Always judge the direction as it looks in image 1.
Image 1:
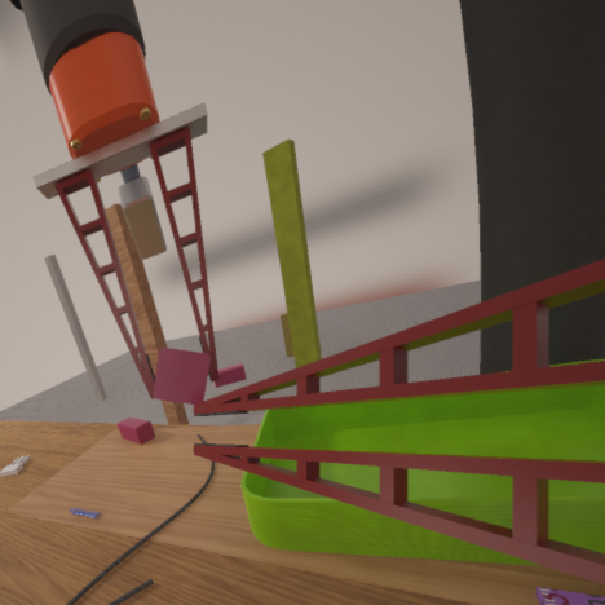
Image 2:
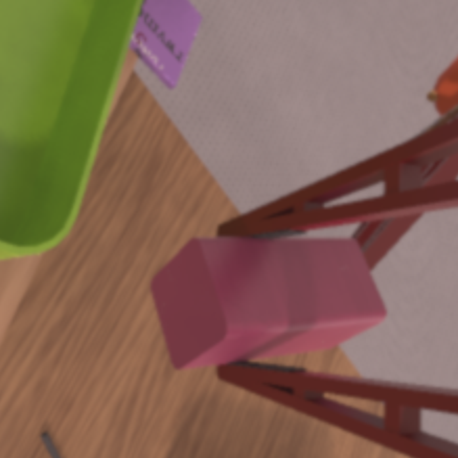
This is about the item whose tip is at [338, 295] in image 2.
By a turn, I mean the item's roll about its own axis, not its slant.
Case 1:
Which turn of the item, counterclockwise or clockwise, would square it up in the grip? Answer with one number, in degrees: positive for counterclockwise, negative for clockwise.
24
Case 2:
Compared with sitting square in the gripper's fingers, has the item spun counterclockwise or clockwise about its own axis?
Clockwise
